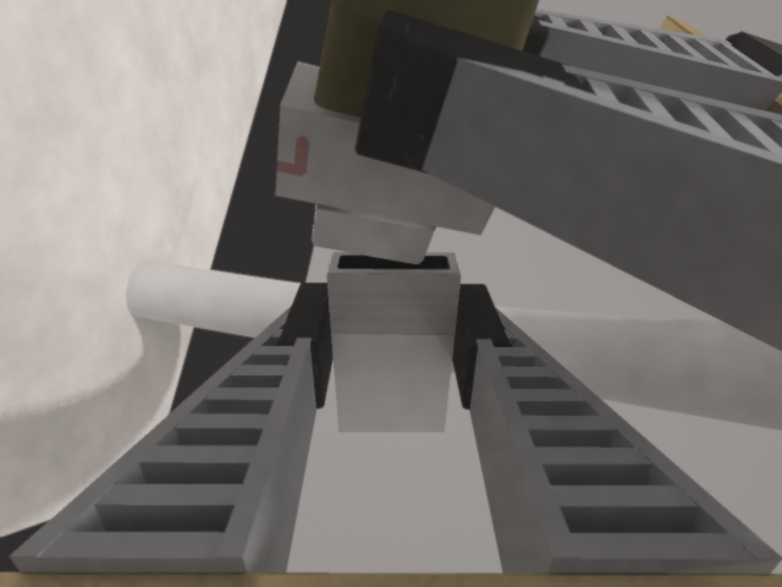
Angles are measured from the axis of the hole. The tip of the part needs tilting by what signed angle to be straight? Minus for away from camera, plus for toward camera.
+16°
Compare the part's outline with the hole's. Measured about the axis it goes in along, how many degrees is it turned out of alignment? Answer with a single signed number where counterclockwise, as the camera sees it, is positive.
+2 degrees
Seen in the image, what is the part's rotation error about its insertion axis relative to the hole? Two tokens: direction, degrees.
anticlockwise 2
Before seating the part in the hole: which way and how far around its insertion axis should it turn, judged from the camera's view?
clockwise 2°
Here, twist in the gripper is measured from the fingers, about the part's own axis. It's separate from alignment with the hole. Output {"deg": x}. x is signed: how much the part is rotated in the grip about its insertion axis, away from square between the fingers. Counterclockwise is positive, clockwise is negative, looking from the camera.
{"deg": 6}
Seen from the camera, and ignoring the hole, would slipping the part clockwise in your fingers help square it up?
Yes
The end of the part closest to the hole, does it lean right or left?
It leans left.
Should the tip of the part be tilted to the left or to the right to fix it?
The tip should be tilted to the right.
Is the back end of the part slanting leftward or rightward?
It slants rightward.
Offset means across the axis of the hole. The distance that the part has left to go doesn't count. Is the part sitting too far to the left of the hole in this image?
Yes
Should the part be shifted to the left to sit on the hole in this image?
No
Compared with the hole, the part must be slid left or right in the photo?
Right
